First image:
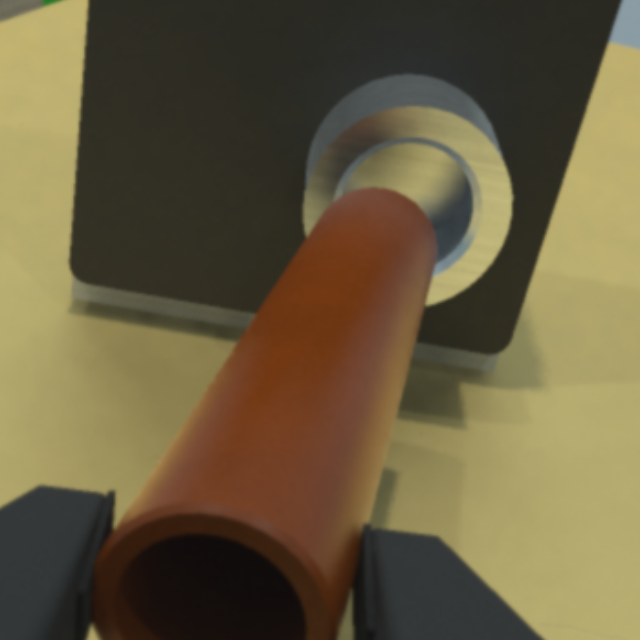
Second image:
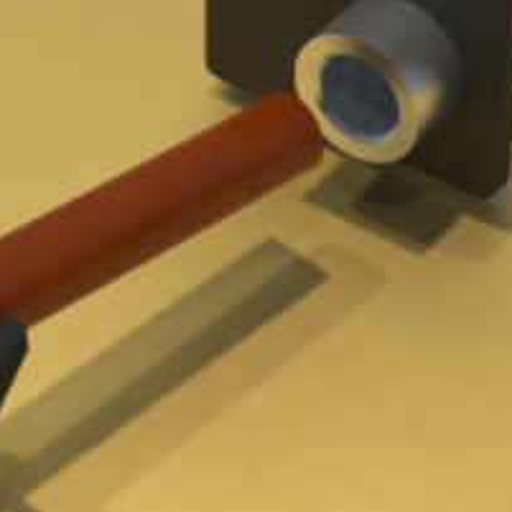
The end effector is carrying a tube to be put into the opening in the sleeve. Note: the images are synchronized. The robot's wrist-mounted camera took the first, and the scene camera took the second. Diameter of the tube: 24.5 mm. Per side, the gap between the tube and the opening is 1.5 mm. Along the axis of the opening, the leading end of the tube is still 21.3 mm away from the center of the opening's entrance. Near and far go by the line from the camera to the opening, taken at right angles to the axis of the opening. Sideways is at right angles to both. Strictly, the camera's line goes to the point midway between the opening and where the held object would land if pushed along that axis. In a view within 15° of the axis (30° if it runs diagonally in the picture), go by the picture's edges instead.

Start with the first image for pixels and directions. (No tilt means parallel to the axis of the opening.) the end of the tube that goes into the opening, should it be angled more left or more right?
left
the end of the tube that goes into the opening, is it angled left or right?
right
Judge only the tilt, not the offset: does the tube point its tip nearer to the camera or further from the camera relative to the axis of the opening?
further
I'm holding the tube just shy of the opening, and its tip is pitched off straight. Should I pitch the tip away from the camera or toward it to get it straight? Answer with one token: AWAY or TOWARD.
TOWARD
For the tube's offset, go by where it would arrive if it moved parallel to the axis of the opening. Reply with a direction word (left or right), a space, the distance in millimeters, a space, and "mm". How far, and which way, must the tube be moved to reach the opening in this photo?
right 7.2 mm
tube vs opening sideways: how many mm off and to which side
7.2 mm, left
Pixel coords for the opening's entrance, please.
[406, 212]
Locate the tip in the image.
[373, 252]
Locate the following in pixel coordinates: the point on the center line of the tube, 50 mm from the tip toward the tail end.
[336, 334]
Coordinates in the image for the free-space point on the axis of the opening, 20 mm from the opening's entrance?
[410, 249]
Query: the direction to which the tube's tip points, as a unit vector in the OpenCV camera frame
[0.22, -0.47, 0.85]
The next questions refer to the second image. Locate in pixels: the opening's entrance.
[355, 99]
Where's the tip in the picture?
[292, 131]
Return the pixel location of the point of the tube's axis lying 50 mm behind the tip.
[165, 200]
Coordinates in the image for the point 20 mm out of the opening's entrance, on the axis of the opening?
[316, 135]
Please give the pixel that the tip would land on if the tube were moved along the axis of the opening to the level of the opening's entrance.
[334, 93]
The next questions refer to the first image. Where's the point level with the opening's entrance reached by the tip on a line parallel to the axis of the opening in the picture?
[371, 212]
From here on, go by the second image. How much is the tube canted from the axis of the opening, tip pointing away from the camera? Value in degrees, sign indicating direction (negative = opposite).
0
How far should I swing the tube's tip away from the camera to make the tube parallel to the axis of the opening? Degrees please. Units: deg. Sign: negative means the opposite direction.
0
